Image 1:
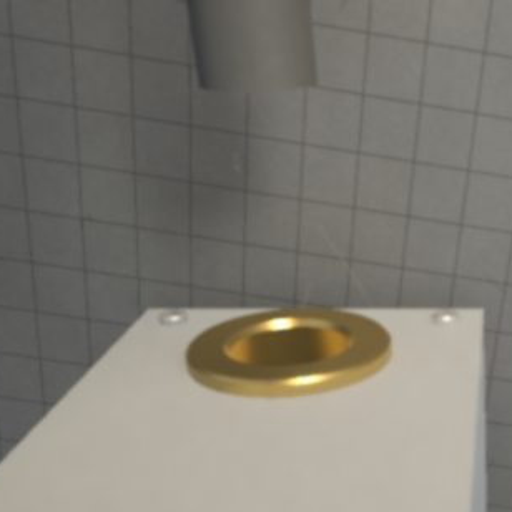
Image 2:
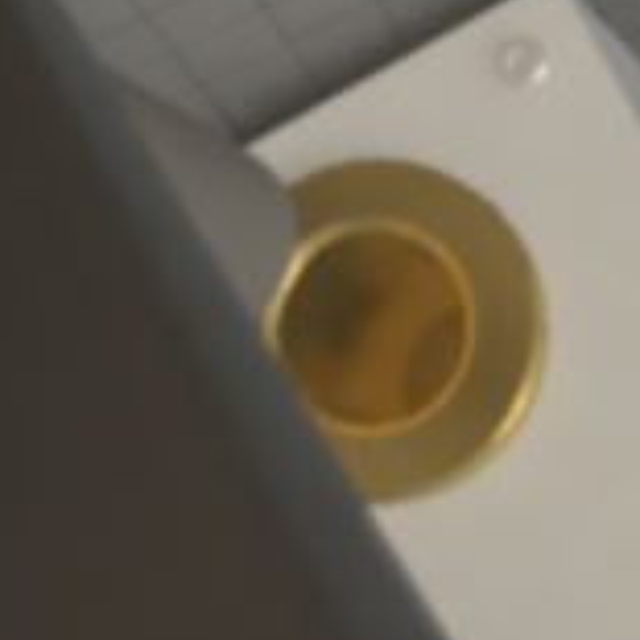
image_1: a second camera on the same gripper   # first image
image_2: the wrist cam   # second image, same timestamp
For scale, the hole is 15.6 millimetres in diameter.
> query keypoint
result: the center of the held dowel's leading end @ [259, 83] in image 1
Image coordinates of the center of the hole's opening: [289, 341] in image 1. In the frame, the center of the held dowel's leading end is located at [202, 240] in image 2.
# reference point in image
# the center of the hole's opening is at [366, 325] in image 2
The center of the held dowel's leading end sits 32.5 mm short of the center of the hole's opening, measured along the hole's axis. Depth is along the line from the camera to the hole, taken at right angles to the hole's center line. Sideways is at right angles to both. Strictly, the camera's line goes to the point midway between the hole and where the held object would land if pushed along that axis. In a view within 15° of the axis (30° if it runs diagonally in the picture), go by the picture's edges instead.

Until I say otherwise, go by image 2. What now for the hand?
It's lined up and straight, so push it straight in.
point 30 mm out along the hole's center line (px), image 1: [261, 106]
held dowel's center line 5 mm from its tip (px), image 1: [253, 37]
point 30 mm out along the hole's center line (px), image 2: [216, 247]
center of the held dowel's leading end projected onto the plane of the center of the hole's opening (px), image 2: [367, 325]
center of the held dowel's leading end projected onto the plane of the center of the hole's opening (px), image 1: [289, 341]
